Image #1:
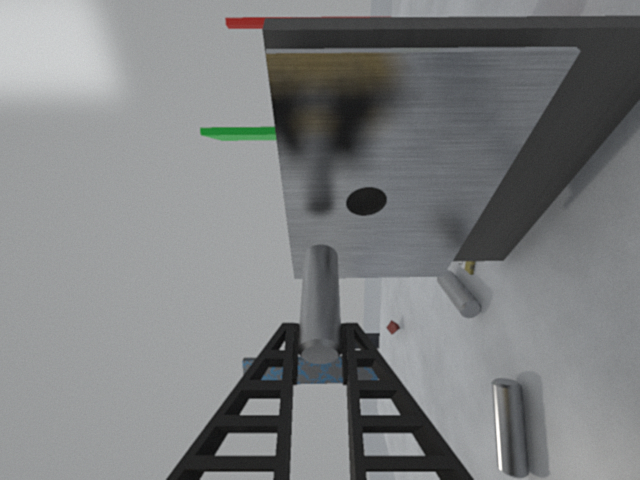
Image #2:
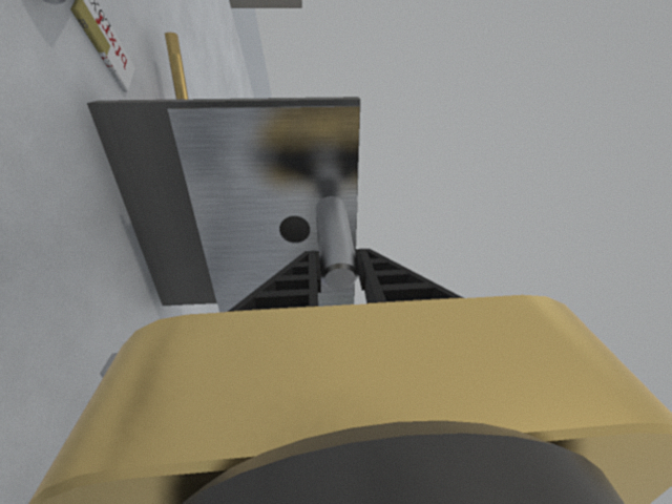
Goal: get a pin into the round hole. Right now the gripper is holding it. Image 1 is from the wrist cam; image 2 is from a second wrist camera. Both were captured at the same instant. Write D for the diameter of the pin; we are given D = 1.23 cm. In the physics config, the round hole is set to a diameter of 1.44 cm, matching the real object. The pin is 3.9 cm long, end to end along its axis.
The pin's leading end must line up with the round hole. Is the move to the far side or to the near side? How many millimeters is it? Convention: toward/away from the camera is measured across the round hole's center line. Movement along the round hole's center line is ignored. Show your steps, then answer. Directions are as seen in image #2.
Image #2: tip at [330, 207], round hole at [294, 229]
Image #1: tip at [320, 254], round hole at [366, 202]
Let g be the gap along the axis, d the offset away from image #2's camera, and s the offset to the right in image #2
s ≈ 15.3 mm
In image #2 it looks -10.5 mm out along the axis: 0.47 g + 0.88 d - 0.09 s = -10.5
In image #1 it looks 16.2 mm out along the axis: 0.73 g - 0.66 d - 0.18 s = 16.2
Solving: g = 11.2 mm, d = -16.3 mm
Answer: 16.3 mm to the far side
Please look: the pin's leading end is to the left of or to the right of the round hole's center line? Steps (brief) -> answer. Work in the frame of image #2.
Tip at [330, 207], round hole at [294, 229]
Gap along the axis ≈ 11.2 mm
Pushed straight in, it lands at [329, 196]
Its miss has a component of 34.2 px right
Scale that way ≈ 2.23 px/mm
Offset = 34.2 / 2.23 = 15.3 mm
Answer: Right
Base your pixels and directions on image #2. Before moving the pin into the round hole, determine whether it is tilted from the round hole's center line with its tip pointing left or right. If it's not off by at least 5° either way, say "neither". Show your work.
Tip at [330, 207]
30 mm back along its center line: [337, 258]
If it were straight, that would be at [334, 244]
The difference has a component of 3.3 px right
At about 2.96 px/mm, that's 3.3 / 2.96 = 1.1 mm
Its tail end leans asin(1.1 / 30) = 2° that way, so its tip points left
Answer: neither
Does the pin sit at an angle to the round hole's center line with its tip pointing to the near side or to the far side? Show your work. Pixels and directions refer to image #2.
If it were straight, the pin would be seen about 24° from end-on
It's seen about 36° from end-on
Its tail end leans 36 - 24 = 12° to the far side, so its tip points to the near side
Answer: Near side
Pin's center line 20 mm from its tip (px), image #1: [320, 298]
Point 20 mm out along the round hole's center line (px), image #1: [373, 248]
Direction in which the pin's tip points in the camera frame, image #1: [0.01, -0.66, 0.75]
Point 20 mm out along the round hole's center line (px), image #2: [292, 252]
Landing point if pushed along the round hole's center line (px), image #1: [320, 231]
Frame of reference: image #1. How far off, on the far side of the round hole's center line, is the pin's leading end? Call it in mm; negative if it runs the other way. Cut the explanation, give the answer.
13.8
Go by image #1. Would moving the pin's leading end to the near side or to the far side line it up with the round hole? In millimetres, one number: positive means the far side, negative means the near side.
-13.8
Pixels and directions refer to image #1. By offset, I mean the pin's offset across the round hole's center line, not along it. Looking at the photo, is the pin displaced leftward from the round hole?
Yes
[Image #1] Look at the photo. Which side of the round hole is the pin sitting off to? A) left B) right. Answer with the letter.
A
